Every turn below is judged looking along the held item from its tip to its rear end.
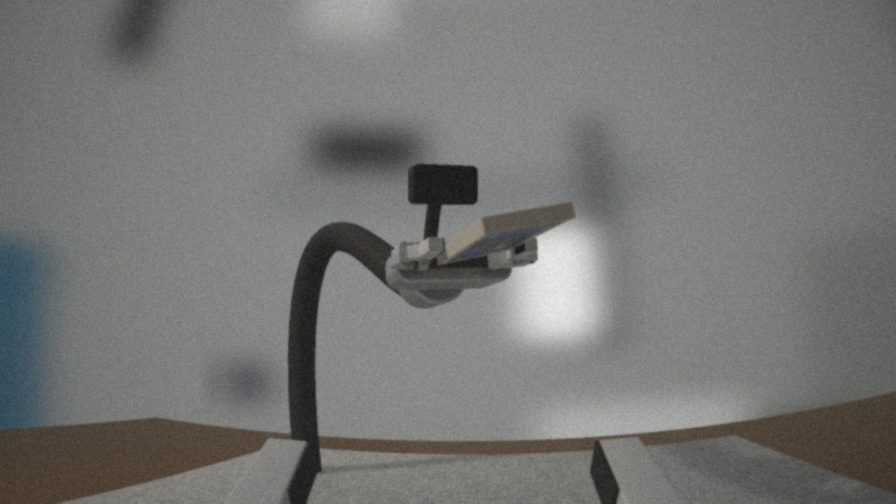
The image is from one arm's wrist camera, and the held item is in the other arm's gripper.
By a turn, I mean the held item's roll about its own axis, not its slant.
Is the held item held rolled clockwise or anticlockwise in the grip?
Anticlockwise
